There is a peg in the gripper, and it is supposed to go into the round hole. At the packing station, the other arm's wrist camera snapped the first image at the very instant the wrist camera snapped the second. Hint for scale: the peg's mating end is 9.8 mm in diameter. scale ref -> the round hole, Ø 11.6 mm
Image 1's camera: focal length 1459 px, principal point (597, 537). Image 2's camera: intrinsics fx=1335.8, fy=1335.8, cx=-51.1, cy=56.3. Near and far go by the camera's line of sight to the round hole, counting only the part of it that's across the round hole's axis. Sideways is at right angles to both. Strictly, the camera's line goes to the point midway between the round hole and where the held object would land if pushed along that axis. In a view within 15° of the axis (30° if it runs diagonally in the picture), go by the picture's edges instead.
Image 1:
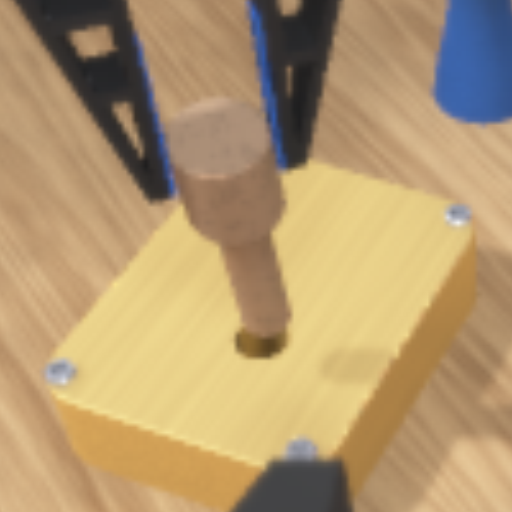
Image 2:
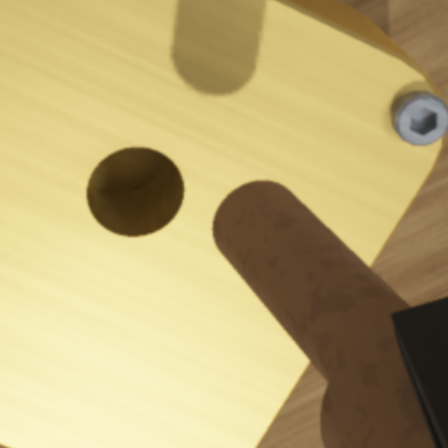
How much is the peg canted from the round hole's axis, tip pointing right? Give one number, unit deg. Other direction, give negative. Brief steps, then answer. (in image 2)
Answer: Tip at (251, 217)
30 mm back along its center line: (388, 366)
If it were straight, that would be at (328, 366)
The difference has a component of 56.7 px right
At about 12.0 px/mm, that's 56.7 / 12.0 = 4.7 mm
Its tail end leans asin(4.7 / 30) = 9° that way, so its tip points left
Answer: -9
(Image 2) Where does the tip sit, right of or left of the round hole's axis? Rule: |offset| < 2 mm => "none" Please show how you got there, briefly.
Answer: Tip at (251, 217), round hole at (135, 192)
Gap along the axis ≈ 15.5 mm
Pushed straight in, it lands at (222, 161)
Its miss has a component of 92.1 px right
Scale that way ≈ 8.59 px/mm
Offset = 92.1 / 8.59 = 10.7 mm
Answer: right
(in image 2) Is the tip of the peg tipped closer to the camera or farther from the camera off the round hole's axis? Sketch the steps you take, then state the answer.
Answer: Tip at (251, 217)
30 mm back along its center line: (388, 366)
If it were straight, that would be at (328, 366)
The difference has a component of 23.7 px farther from the camera
At about 10.21 px/mm, that's 23.7 / 10.21 = 2.3 mm
Its tail end leans asin(2.3 / 30) = 4° that way, so its tip points closer to the camera
Answer: closer
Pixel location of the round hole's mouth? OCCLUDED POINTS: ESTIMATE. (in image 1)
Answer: (262, 339)
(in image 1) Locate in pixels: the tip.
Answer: (267, 320)
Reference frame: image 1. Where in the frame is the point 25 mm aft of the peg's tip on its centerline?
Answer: (246, 242)
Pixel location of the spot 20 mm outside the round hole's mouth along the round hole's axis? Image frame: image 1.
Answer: (247, 269)
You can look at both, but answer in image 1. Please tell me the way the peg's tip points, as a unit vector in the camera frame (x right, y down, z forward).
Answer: [-0.04, 0.44, 0.90]
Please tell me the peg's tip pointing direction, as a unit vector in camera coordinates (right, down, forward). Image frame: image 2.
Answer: [-0.18, -0.31, 0.93]
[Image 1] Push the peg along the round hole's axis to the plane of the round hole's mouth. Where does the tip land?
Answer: (278, 373)
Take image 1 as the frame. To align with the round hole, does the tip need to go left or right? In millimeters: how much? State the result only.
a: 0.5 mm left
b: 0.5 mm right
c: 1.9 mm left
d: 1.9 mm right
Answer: c
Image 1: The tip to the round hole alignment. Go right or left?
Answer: left
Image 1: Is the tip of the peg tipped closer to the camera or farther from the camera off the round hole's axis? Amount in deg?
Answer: 10° farther
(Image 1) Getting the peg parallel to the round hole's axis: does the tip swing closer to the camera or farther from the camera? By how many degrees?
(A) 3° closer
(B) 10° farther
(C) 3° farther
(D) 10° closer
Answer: D
